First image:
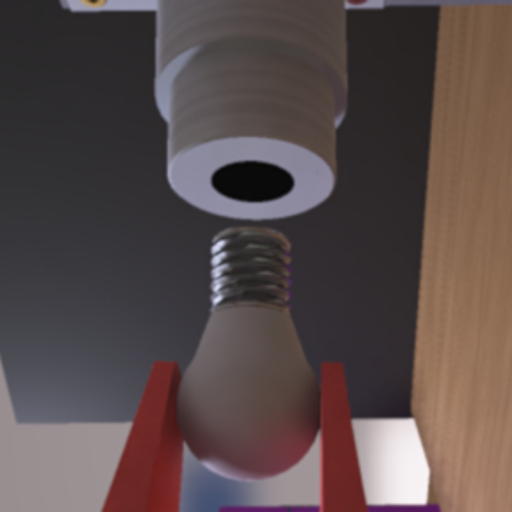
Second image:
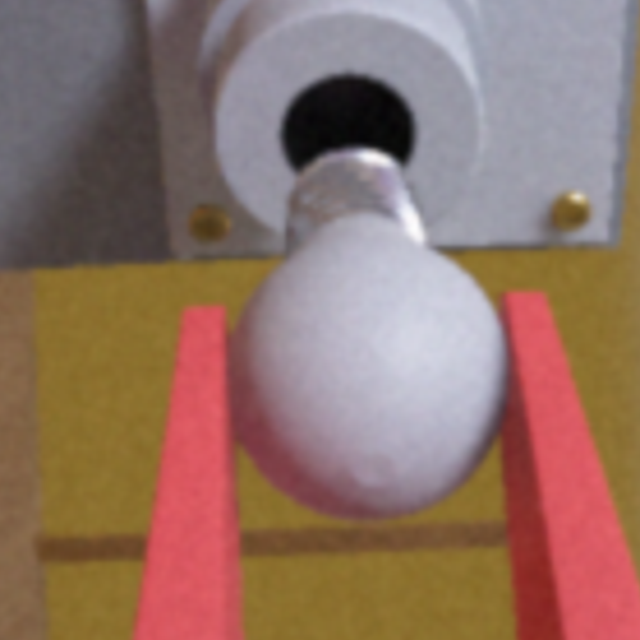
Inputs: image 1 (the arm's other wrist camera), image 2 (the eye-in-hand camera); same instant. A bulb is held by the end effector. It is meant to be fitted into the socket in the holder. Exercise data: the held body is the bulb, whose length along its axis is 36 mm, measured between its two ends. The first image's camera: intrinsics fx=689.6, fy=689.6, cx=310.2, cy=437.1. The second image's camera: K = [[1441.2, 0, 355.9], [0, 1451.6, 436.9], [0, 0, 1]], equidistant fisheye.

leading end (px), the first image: (251, 242)
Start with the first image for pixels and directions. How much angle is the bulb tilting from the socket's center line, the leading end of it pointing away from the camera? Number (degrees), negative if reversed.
0
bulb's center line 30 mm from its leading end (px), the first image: (249, 440)
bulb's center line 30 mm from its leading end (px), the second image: (370, 417)
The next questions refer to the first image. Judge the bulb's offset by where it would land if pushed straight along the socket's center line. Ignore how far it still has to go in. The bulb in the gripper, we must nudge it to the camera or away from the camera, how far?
Away from the camera, 1.8 mm.
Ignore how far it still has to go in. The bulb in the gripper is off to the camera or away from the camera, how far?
To the camera, 1.8 mm.
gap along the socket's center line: 10.4 mm
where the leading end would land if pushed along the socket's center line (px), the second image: (349, 152)
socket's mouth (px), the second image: (348, 135)
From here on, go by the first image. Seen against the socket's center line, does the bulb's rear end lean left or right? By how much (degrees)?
left, 1°
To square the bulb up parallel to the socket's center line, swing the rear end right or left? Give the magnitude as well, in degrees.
right, 1°
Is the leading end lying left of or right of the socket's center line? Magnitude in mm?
left, 0.2 mm
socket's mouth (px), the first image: (252, 182)
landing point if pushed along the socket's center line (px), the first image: (251, 177)
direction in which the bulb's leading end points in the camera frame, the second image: [-0.04, -0.63, 0.78]
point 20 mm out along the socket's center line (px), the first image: (253, 307)
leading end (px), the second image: (352, 207)
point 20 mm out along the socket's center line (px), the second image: (355, 246)
